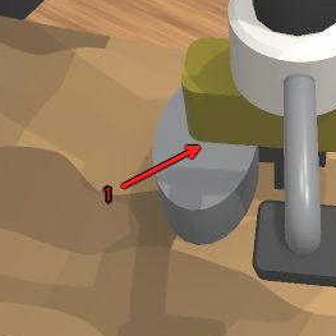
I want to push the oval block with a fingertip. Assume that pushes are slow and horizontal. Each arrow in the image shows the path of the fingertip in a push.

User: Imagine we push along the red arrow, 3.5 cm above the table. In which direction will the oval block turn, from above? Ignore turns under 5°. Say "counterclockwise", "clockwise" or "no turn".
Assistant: no turn
